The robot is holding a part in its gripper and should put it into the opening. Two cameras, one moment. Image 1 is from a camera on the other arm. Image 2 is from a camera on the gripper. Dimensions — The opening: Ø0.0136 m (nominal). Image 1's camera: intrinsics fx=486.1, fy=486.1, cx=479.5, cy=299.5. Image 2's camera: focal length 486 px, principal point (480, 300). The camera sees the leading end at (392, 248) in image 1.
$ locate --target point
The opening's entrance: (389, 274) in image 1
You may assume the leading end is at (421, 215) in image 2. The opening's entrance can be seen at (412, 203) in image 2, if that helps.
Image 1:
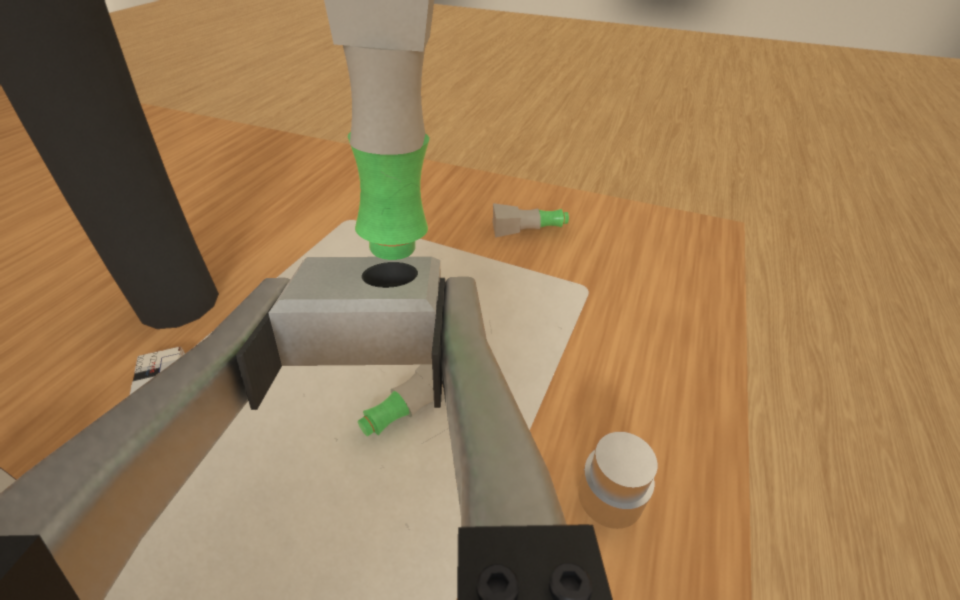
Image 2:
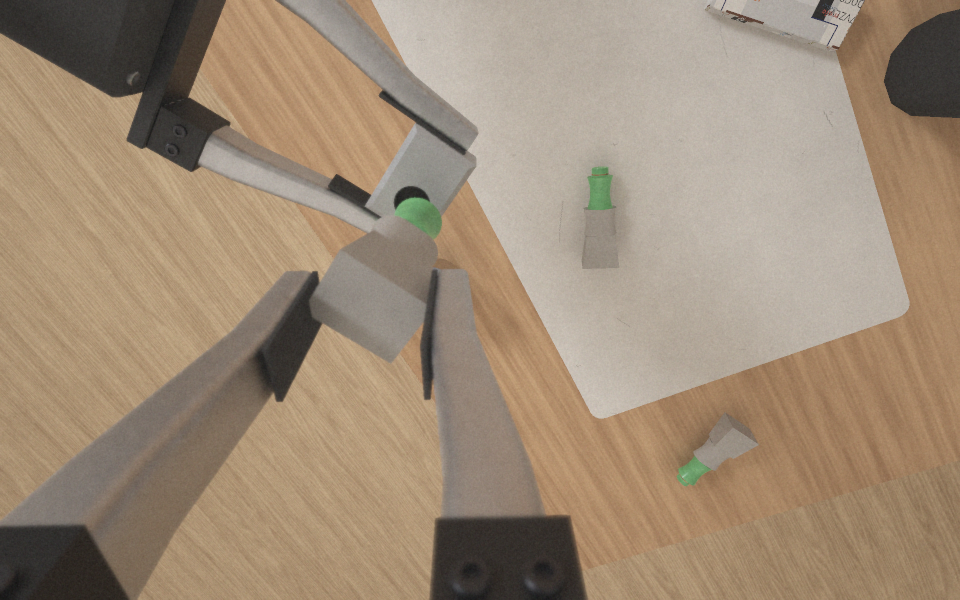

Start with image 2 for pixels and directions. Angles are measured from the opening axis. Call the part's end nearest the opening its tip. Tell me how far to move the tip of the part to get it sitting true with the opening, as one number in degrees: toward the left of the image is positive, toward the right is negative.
6°
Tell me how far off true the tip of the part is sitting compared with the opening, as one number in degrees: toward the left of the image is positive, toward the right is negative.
-6°
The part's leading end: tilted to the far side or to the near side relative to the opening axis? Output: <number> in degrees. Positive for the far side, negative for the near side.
-2
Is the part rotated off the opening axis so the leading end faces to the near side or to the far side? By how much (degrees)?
near side, 2 degrees
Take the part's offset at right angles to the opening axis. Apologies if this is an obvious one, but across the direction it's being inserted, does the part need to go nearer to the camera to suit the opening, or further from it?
nearer
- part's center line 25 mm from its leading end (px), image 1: (389, 154)
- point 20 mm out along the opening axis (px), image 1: (382, 199)
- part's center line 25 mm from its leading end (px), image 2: (407, 240)
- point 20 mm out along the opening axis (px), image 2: (406, 221)
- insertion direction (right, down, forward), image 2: [-0.02, -0.48, 0.88]
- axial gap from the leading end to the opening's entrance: 5 mm
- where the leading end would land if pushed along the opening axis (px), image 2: (422, 211)
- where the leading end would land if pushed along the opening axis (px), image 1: (394, 265)
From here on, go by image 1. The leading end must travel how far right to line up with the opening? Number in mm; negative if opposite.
-1
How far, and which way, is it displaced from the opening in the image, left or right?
1 mm right
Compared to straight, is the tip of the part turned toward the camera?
No
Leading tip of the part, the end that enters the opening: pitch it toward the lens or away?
Toward the lens
